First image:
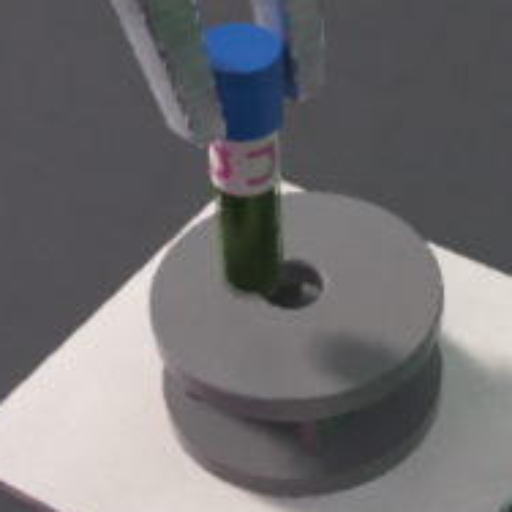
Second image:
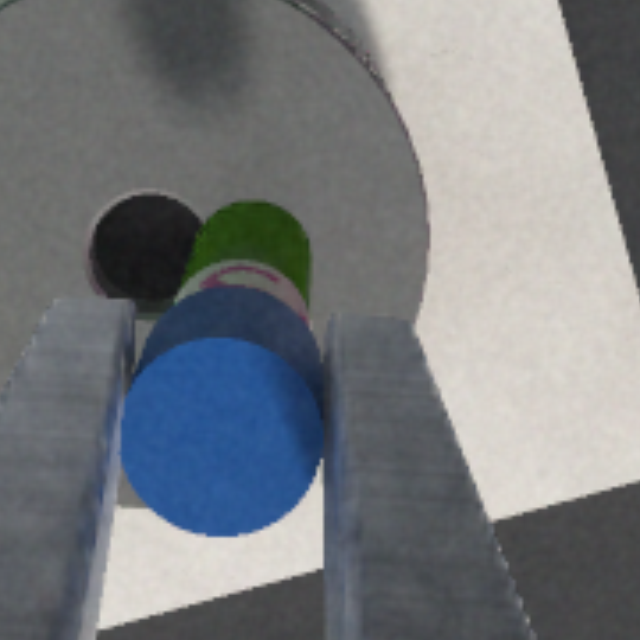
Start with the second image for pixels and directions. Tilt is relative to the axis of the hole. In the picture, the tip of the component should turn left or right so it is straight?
left
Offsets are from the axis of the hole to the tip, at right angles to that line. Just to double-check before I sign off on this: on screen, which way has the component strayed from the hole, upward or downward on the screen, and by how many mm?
Upward, 2.0 mm
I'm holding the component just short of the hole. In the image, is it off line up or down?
up
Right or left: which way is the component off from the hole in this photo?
It's off to the right.
